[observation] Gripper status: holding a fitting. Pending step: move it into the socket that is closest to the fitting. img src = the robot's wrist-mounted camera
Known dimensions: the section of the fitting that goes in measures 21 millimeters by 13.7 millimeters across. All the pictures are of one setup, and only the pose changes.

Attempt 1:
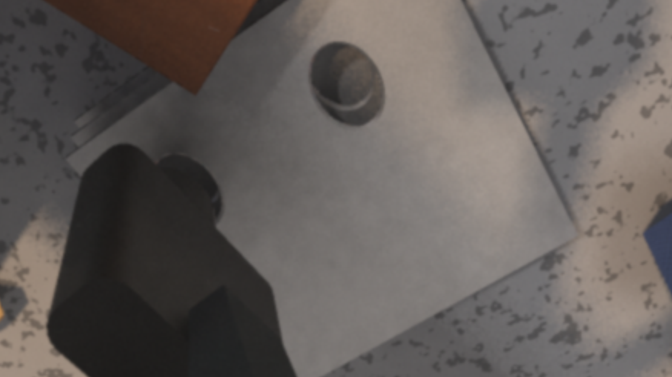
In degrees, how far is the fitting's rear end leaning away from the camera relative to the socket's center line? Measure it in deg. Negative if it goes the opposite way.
-4
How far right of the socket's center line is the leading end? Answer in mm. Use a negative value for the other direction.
-1.9
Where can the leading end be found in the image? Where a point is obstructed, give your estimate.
[180, 201]
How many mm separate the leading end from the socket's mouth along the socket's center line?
7.1 mm

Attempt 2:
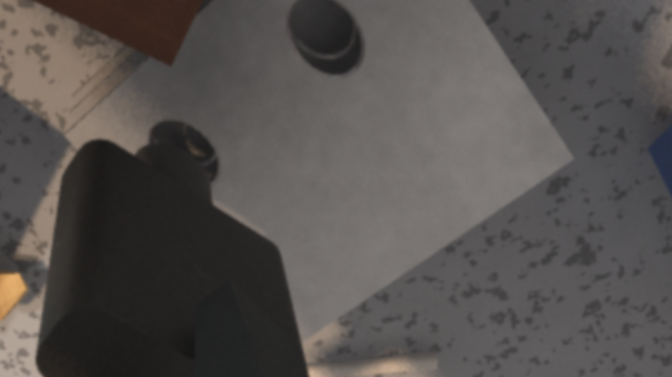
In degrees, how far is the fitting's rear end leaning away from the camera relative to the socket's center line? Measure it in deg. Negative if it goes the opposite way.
-1
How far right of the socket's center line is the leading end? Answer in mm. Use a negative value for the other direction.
-3.1
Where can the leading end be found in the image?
[172, 173]
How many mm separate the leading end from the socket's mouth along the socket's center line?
20.8 mm

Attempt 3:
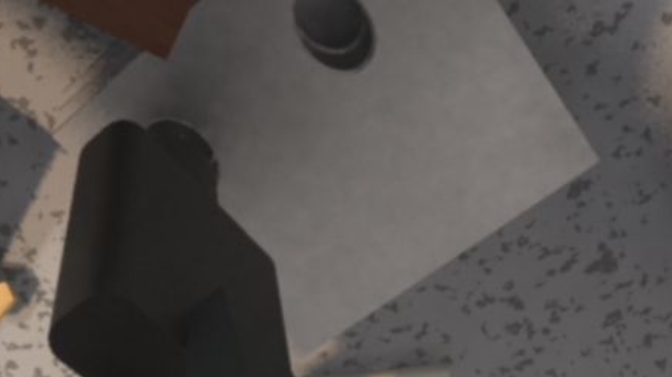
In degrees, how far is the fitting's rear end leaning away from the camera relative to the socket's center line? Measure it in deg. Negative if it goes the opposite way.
0
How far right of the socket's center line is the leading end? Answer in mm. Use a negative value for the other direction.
0.0
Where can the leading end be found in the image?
[181, 167]
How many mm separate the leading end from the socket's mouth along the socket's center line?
4.9 mm

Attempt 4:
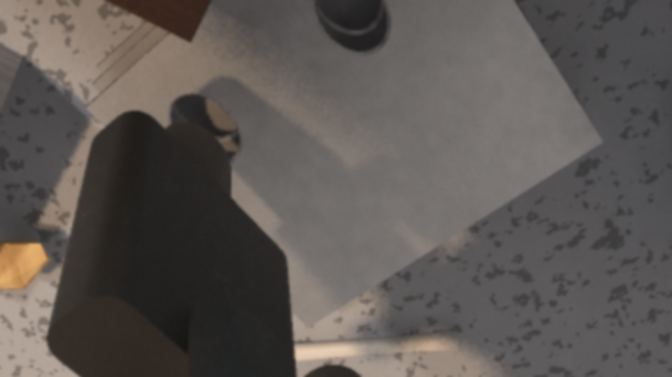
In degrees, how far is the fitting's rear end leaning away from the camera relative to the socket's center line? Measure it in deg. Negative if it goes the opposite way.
0
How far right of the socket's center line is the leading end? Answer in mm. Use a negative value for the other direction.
-2.0
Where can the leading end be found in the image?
[196, 155]
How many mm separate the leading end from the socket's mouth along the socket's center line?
23.9 mm

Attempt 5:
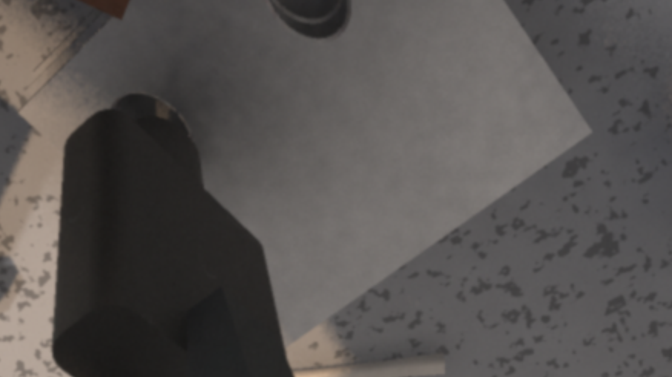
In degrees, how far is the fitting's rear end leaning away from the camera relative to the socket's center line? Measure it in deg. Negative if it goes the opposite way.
4
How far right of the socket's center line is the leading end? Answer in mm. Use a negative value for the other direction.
3.0
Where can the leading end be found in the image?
[164, 148]
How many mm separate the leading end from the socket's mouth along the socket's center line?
1.2 mm

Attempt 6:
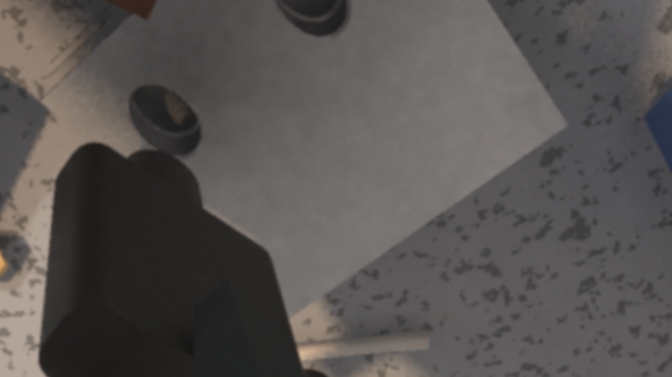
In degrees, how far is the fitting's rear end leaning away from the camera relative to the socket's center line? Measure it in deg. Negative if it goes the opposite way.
-2
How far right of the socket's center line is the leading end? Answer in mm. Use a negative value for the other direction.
-0.7
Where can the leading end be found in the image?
[162, 179]
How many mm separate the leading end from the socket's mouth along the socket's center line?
19.5 mm

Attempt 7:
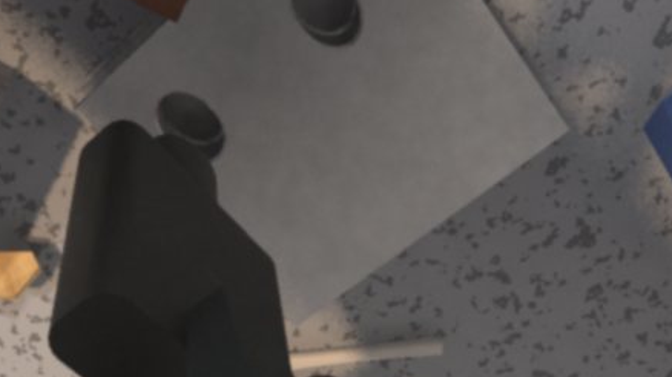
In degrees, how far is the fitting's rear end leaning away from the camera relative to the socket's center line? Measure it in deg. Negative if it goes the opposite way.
3
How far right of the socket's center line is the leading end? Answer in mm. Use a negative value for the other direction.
-2.5
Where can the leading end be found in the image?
[181, 167]
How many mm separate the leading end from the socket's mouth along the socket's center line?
34.8 mm

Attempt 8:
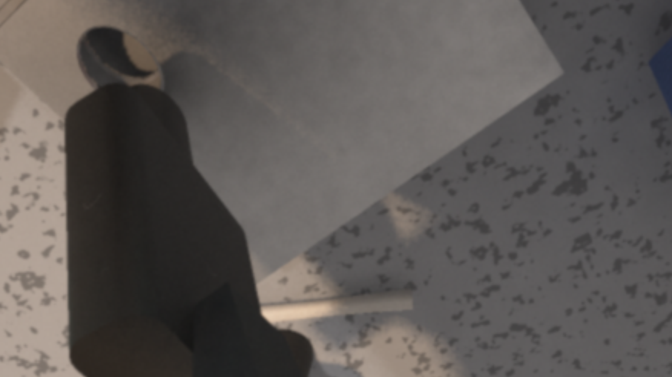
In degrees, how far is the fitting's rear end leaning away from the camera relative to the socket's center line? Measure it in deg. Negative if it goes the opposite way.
5
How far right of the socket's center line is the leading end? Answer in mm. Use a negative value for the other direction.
8.0
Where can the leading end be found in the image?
[153, 118]
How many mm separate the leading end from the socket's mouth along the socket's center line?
9.0 mm
